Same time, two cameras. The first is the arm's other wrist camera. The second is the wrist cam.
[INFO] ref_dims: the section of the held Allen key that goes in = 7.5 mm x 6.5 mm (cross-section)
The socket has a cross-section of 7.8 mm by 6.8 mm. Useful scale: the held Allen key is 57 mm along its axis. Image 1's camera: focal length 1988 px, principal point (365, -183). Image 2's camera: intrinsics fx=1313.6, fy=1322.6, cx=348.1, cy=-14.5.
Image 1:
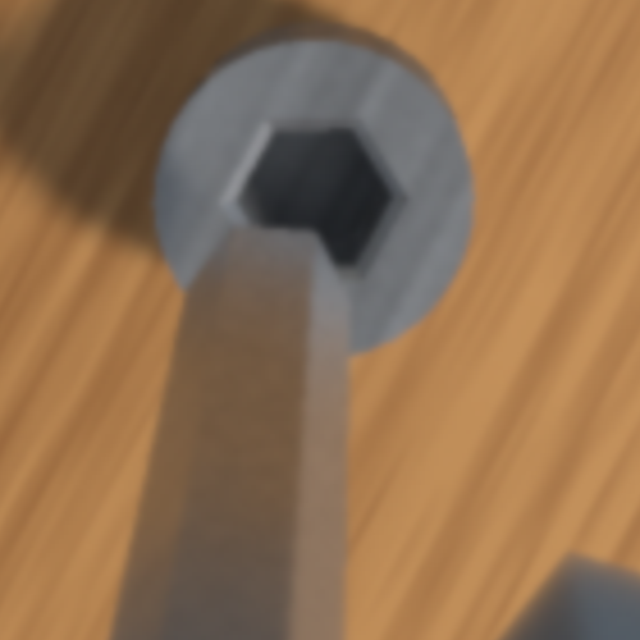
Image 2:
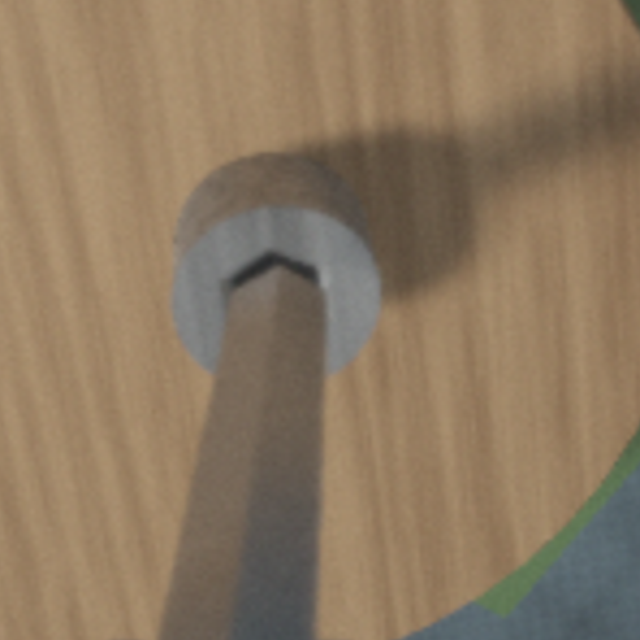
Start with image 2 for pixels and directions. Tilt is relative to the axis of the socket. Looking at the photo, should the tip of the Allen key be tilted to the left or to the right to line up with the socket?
To the left.
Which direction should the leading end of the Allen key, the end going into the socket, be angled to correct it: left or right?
left
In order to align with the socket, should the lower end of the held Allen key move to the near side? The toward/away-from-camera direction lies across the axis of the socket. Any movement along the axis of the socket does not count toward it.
No
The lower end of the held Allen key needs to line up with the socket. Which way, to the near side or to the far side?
Far side
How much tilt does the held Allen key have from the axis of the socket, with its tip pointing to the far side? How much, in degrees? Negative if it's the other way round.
9
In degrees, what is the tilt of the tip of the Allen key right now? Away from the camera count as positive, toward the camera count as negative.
+9°
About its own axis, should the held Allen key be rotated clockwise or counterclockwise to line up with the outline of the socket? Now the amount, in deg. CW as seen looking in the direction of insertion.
6 degrees counterclockwise
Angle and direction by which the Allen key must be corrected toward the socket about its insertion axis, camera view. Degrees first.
6° counterclockwise
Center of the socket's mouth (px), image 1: (314, 200)
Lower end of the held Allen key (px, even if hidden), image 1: (268, 292)
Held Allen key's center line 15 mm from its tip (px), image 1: (249, 453)
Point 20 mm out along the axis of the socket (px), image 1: (303, 297)
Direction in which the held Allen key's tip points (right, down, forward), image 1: [0.00, -0.17, 0.99]
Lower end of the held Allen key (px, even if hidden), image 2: (280, 314)
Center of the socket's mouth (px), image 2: (277, 301)
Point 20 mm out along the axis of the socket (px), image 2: (292, 481)
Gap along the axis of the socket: 7 mm
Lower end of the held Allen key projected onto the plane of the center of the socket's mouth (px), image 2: (275, 260)
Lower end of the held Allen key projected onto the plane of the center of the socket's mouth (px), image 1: (275, 258)
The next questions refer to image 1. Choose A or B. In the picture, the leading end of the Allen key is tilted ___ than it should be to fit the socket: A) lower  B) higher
B
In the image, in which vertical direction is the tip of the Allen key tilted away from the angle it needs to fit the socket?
Up
